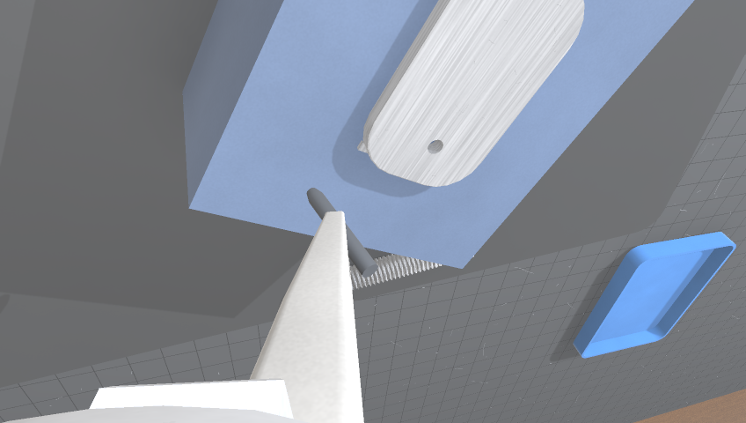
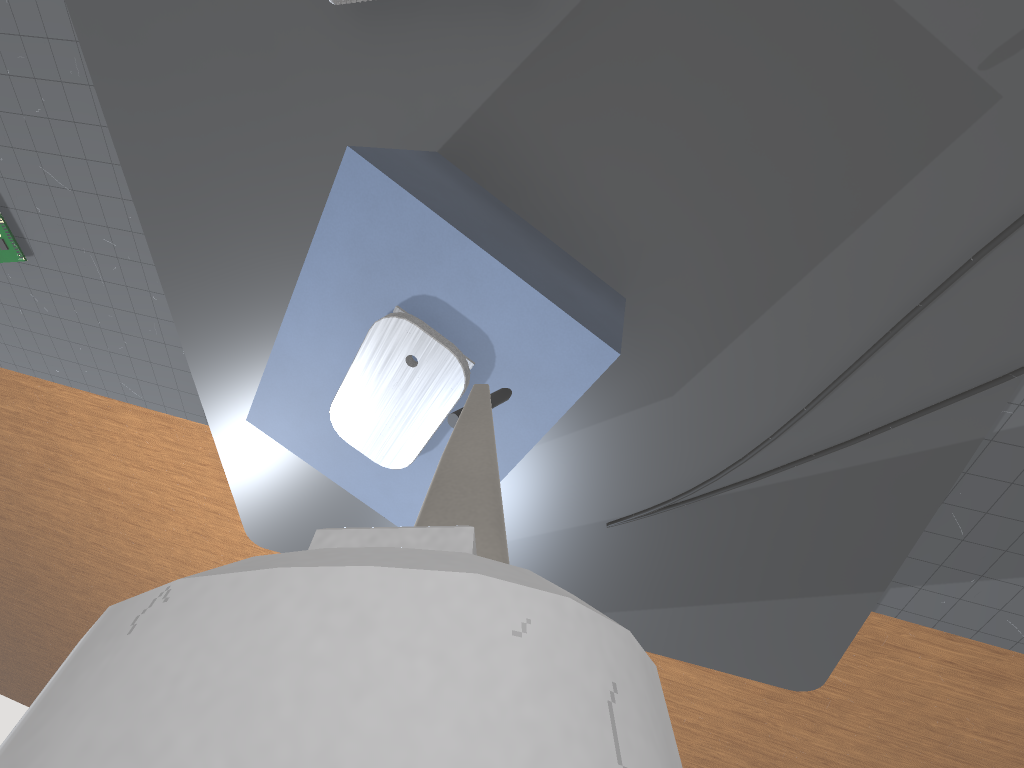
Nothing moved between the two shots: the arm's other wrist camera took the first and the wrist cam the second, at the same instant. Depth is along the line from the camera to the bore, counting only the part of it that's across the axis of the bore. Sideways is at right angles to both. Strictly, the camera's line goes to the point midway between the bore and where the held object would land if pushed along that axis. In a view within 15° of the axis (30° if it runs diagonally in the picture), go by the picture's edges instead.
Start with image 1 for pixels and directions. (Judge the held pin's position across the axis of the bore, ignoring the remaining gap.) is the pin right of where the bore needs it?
no
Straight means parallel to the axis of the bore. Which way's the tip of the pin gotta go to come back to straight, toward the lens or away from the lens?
Away
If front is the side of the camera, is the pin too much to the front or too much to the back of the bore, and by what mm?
Too much to the front, 16.2 mm.
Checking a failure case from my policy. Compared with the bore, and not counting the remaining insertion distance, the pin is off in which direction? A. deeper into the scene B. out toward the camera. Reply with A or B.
B
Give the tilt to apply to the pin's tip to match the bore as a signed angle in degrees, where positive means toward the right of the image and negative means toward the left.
+12°
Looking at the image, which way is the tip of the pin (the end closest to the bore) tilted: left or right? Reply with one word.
left
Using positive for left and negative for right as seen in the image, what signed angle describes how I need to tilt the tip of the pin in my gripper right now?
-12°
